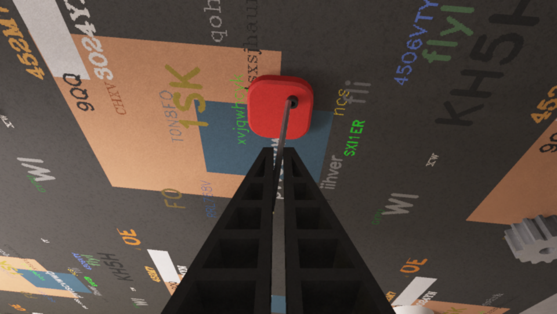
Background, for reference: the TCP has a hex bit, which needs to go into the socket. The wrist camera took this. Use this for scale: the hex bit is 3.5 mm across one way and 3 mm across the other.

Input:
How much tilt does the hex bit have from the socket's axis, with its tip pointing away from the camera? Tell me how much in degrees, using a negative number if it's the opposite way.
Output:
-8
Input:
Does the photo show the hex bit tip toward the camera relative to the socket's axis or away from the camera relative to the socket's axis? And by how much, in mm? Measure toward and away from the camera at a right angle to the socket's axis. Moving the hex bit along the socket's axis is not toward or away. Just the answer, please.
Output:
Toward, 2.5 mm
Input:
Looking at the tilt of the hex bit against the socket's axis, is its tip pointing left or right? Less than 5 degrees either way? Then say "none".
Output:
none
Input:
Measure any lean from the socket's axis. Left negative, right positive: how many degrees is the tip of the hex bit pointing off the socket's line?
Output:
3°
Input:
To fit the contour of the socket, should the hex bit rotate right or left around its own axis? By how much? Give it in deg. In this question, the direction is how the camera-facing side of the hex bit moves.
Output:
Unclear from this view: somewhere between 13 degrees left and 31 degrees right. A closer look or another angle would help.
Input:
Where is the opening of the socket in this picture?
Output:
[292, 104]
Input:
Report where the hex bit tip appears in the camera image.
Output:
[288, 101]
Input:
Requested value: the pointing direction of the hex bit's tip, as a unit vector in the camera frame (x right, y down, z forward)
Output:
[0.13, -0.78, 0.61]
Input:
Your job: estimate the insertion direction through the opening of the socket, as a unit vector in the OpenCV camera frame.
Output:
[0.08, -0.69, 0.72]
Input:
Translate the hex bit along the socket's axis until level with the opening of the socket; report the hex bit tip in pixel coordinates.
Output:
[288, 99]
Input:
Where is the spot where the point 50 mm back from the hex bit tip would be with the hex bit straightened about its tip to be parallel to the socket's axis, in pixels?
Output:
[281, 168]
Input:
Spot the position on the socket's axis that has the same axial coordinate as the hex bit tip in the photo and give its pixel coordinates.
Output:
[292, 106]
